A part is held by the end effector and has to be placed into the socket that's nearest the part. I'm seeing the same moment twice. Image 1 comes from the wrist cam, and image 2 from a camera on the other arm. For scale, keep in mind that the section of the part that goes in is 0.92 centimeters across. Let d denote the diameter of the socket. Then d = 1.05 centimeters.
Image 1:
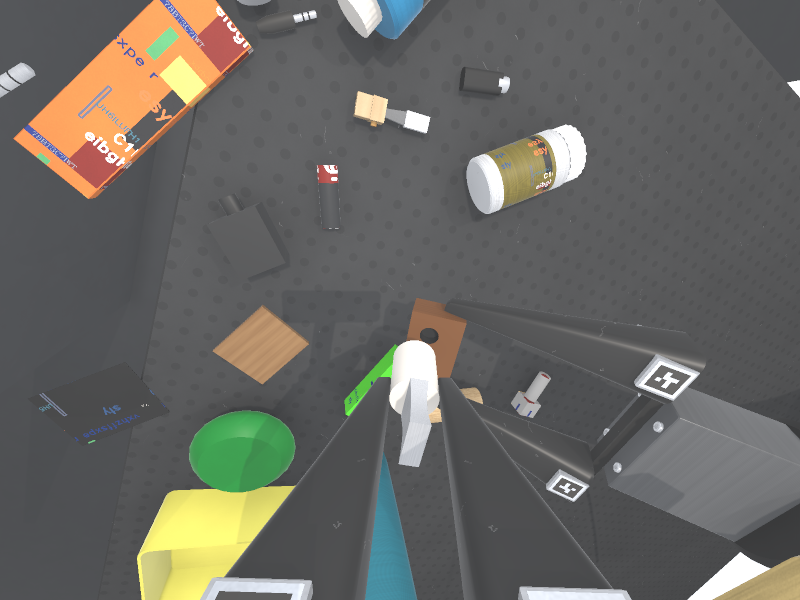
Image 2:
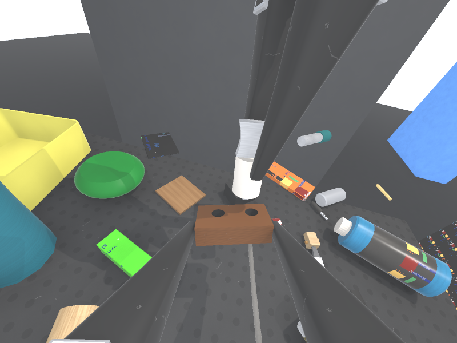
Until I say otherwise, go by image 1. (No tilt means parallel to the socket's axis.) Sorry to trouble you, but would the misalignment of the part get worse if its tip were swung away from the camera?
Yes

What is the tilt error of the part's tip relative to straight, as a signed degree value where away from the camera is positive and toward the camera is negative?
+3°

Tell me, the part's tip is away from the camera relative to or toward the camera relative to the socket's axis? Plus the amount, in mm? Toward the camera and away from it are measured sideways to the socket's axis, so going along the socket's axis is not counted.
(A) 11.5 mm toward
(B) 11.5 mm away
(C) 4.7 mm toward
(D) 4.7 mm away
D

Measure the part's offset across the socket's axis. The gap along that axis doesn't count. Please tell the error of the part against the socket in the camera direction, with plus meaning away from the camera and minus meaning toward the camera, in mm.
+4.7 mm
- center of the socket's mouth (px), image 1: (429, 335)
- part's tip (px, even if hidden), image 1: (414, 351)
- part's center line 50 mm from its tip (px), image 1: (414, 423)
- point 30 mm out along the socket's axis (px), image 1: (422, 370)
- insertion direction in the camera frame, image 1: [0.17, -0.47, 0.87]
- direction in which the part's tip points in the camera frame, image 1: [0.03, -0.44, 0.90]
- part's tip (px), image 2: (245, 196)
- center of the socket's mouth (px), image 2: (251, 211)
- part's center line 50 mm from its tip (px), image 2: (253, 136)
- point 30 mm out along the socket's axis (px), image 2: (253, 177)
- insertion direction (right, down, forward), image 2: [-0.01, 0.92, 0.38]
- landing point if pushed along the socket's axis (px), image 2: (244, 208)
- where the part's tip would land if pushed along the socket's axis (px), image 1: (417, 340)
